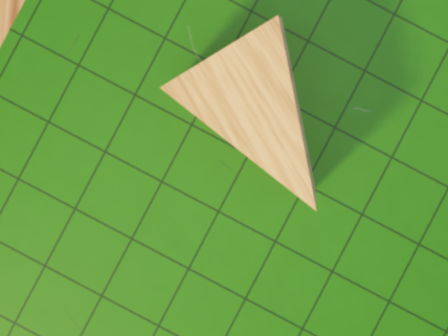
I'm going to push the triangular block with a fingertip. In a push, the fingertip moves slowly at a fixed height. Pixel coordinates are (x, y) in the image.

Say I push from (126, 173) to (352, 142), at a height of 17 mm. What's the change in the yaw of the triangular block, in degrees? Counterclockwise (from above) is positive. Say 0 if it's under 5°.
38
